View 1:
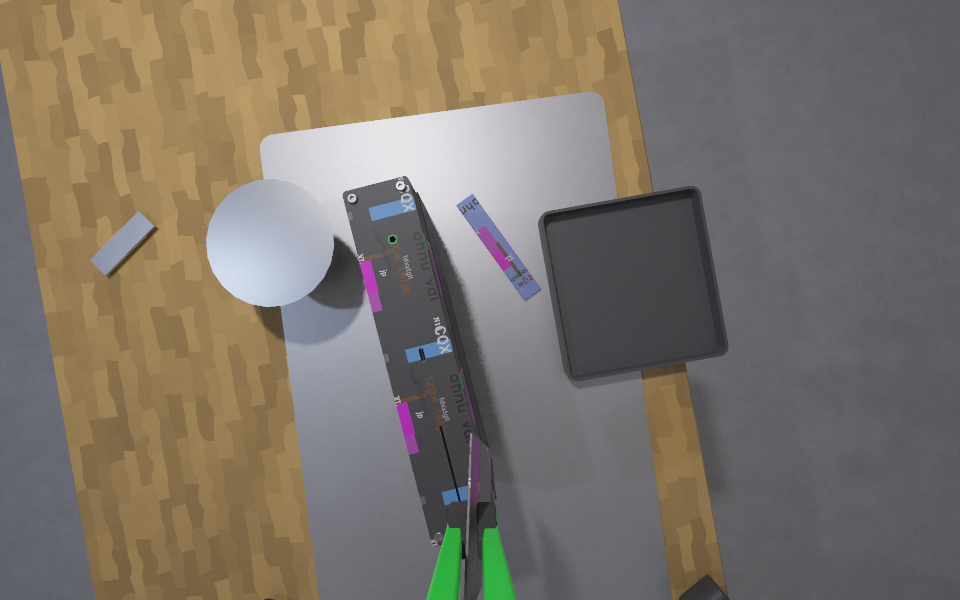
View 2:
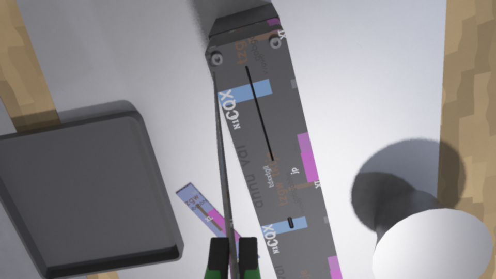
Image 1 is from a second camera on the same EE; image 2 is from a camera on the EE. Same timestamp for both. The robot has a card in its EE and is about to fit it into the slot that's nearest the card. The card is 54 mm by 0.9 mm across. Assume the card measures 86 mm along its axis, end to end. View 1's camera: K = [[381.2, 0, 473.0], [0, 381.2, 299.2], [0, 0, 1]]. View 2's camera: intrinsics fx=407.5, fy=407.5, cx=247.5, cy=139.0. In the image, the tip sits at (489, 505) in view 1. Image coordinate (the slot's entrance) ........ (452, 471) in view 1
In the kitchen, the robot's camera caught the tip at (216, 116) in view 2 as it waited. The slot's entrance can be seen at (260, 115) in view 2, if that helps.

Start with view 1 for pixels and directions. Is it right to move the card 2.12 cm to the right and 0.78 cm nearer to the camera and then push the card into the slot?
Not yet. That move goes the wrong way. Swing the card's tail end 7 deg to the right and 25 deg further from the camera, pivoting on its tip. Turn it 15 deg anticlockwise, as seen from its tail end. Shift the card 2.12 cm to the left and 0.78 cm nearer to the camera. Then guide it straight in.
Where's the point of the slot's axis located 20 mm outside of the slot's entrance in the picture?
(449, 488)
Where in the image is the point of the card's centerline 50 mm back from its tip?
(479, 512)
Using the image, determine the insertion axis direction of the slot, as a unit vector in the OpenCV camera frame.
[0.00, 0.00, 1.00]
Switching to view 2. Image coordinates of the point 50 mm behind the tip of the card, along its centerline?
(226, 211)
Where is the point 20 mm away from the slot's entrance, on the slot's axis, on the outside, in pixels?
(261, 131)
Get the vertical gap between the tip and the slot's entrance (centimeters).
2.12 cm
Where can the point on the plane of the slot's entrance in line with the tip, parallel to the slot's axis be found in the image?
(218, 101)
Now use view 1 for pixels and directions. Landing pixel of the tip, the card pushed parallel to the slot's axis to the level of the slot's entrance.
(488, 485)
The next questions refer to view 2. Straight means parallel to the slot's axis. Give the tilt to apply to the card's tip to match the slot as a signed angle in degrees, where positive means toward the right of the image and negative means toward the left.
+8°
